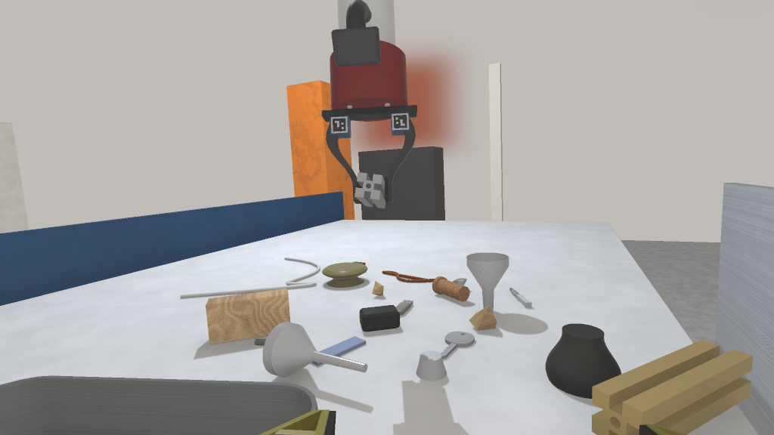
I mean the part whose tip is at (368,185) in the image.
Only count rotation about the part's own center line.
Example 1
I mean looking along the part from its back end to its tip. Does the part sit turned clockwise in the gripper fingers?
No
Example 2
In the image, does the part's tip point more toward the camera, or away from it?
Toward
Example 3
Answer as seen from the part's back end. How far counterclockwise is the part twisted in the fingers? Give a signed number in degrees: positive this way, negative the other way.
10
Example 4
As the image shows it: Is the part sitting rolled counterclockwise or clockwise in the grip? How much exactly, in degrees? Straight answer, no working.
Clockwise, 10°
